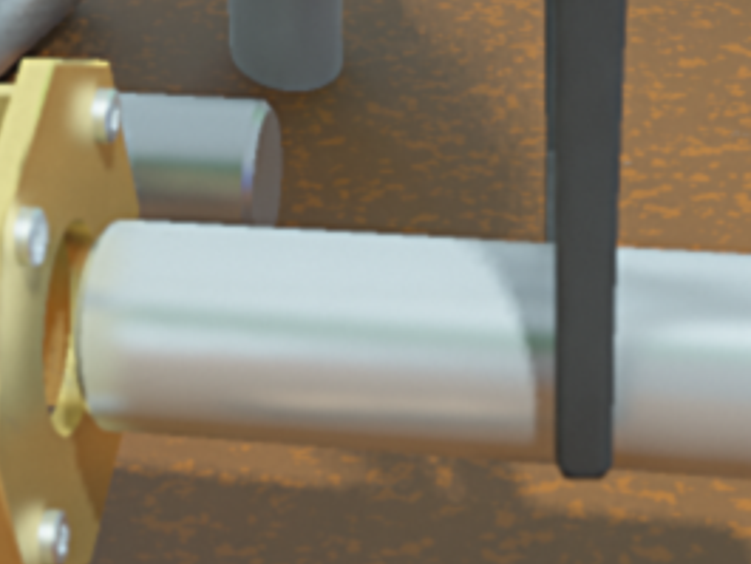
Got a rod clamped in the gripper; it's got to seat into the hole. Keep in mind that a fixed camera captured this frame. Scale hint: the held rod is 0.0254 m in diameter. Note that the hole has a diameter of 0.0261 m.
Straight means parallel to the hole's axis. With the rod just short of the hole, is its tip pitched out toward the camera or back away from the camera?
Back away from the camera

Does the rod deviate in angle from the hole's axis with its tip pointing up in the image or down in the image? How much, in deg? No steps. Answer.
0 deg

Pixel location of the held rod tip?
(105, 324)

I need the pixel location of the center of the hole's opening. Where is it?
(72, 326)

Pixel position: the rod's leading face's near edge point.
(74, 322)

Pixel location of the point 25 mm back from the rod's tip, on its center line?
(305, 338)

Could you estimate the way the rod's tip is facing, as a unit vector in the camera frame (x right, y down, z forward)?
[-0.95, -0.05, 0.29]

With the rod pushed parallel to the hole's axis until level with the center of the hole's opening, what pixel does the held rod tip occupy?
(74, 322)
